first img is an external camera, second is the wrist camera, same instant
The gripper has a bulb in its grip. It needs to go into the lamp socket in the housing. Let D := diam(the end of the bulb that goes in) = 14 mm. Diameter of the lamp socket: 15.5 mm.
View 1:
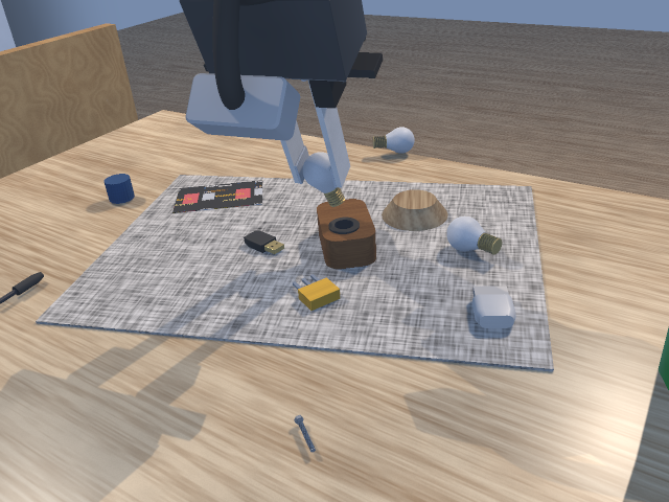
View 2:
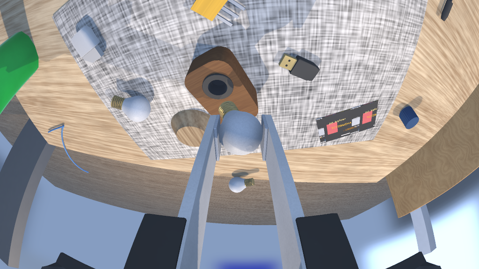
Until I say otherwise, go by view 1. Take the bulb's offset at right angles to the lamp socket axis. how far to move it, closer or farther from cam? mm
closer, 11 mm
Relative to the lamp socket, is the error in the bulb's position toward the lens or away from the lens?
Away from the lens
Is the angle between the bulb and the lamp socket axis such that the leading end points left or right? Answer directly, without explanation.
right
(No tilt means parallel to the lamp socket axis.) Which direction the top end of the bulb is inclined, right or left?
It is inclined to the left.
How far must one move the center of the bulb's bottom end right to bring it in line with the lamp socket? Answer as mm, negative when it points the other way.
4
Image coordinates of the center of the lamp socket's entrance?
(344, 224)
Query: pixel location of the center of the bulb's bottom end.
(337, 202)
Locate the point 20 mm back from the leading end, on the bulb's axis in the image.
(326, 181)
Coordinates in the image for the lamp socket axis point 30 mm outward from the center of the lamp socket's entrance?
(341, 190)
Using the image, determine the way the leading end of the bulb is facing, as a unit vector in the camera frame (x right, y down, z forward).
[0.43, 0.76, 0.49]
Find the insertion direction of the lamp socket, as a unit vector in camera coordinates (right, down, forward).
[0.06, 0.85, 0.52]
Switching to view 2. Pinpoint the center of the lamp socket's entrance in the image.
(217, 87)
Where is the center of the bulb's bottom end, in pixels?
(226, 108)
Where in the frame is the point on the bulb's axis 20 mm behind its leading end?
(235, 123)
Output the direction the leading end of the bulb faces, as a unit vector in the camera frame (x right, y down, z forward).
[-0.34, -0.63, 0.70]
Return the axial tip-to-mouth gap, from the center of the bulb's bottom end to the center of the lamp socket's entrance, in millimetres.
15
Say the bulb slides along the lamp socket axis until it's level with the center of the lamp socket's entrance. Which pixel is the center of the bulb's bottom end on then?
(227, 96)
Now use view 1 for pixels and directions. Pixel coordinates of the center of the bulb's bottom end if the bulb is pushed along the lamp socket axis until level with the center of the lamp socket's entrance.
(338, 218)
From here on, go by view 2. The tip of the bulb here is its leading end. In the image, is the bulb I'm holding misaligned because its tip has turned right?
No
